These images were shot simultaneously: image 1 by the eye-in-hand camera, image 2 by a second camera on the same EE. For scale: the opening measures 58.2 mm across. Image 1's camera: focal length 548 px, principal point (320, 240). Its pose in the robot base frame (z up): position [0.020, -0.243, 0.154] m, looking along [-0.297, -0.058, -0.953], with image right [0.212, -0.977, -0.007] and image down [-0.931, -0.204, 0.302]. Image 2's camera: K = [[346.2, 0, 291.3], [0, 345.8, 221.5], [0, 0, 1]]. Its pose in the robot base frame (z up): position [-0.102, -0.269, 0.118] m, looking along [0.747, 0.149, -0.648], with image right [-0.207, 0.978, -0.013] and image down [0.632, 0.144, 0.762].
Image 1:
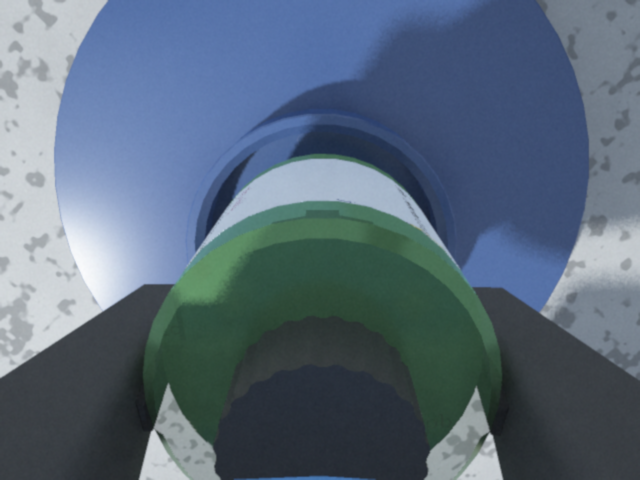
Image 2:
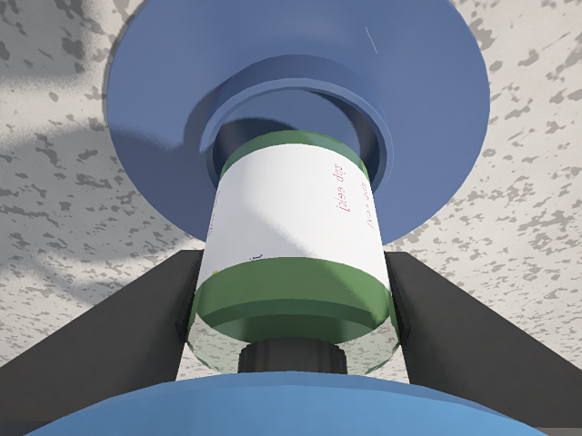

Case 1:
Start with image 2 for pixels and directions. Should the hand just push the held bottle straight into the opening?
Yes. It's lined up and straight, so guide it straight in.
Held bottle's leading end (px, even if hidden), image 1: (323, 258)
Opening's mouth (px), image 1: (321, 252)
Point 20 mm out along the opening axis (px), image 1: (320, 283)
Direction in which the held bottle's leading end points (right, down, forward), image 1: [0.01, -0.30, 0.95]
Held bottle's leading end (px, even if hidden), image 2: (294, 188)
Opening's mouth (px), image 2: (295, 170)
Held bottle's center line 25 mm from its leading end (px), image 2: (293, 248)
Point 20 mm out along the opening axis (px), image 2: (295, 213)
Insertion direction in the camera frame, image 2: [0.01, -0.76, 0.65]
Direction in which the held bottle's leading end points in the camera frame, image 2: [0.01, -0.76, 0.65]
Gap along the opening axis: 0.0078 m
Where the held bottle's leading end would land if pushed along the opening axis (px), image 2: (294, 173)
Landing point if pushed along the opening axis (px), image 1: (323, 248)
